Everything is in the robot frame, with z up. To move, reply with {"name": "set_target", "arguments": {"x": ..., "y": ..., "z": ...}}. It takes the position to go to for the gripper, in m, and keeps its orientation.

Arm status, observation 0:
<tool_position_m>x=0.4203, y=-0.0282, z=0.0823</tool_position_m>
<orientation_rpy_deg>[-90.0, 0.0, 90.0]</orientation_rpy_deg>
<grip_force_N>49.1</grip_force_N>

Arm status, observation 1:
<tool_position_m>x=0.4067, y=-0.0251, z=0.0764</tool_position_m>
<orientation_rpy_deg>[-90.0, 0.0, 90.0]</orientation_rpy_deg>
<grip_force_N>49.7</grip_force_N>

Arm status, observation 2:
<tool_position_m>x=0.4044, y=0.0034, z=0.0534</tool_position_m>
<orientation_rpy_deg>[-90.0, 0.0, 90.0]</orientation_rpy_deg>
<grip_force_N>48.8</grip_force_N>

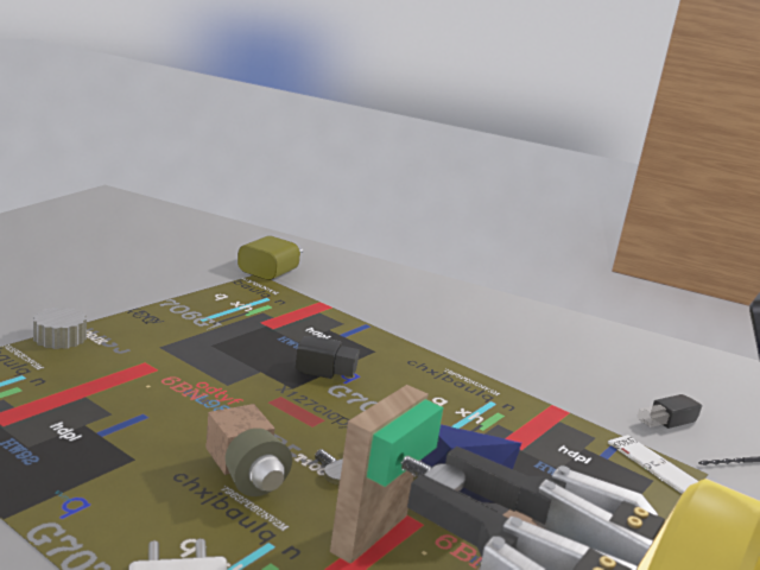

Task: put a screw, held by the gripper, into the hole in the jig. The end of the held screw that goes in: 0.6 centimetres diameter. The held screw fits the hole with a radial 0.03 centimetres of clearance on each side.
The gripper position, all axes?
x=0.4044, y=0.0034, z=0.0534

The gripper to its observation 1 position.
{"name": "set_target", "arguments": {"x": 0.4067, "y": -0.0251, "z": 0.0764}}
